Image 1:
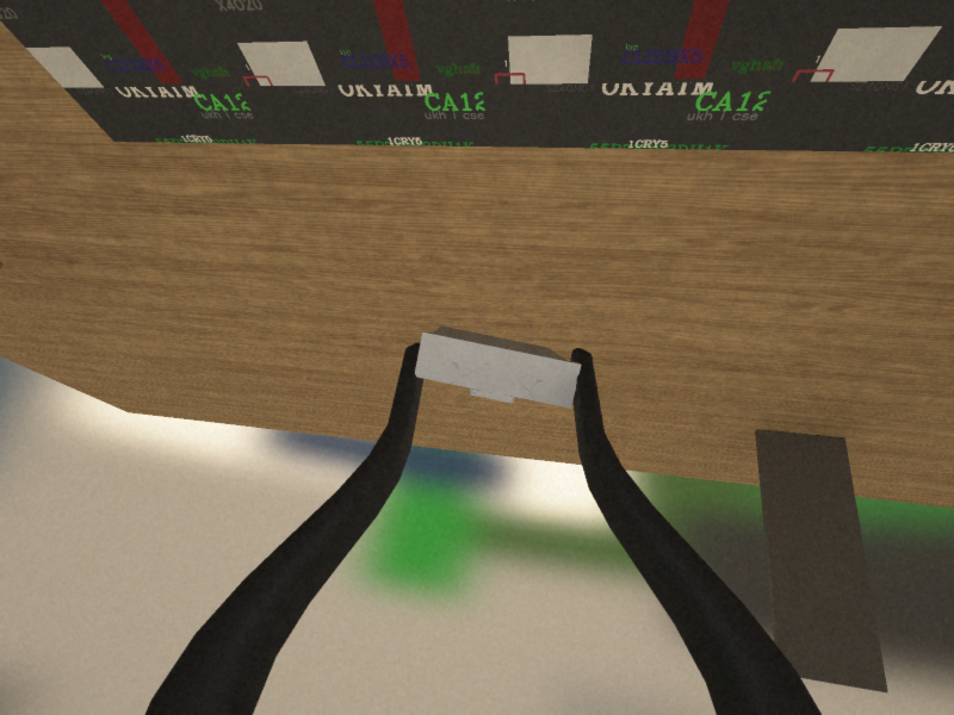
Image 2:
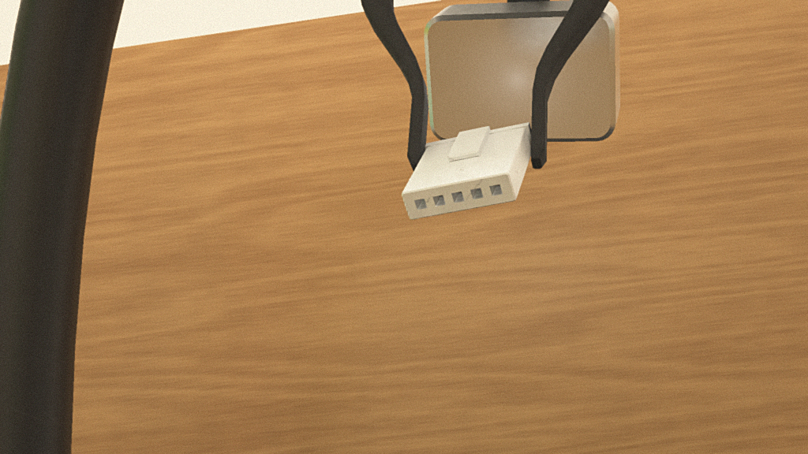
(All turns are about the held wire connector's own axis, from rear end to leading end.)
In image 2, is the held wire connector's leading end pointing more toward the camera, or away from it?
Toward
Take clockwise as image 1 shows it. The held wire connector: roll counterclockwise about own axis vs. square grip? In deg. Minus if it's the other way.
-10
